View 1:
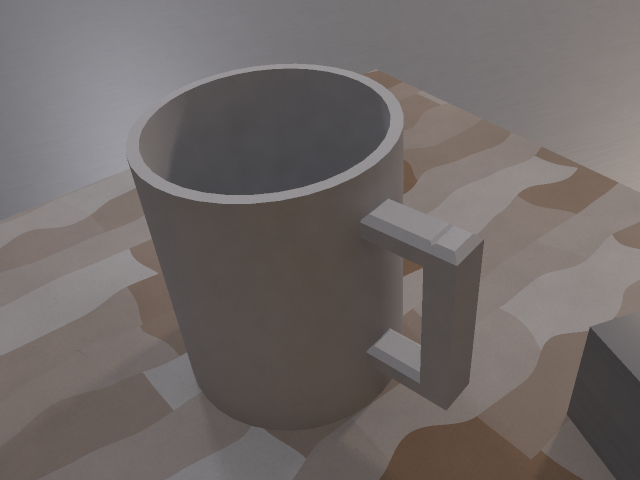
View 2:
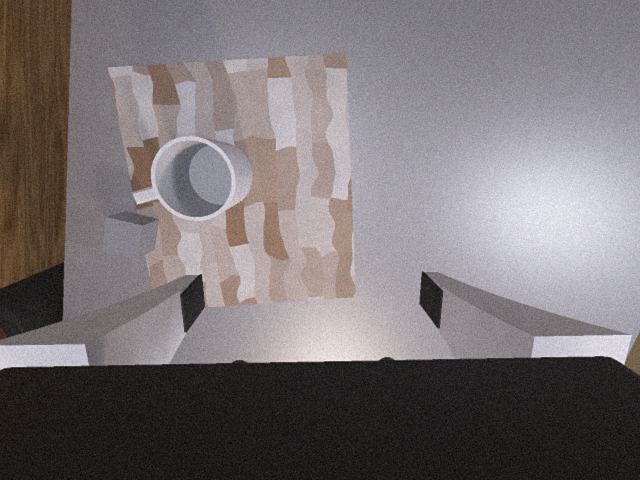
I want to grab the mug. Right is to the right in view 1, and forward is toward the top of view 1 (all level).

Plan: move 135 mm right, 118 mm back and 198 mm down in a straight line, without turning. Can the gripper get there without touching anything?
Yes
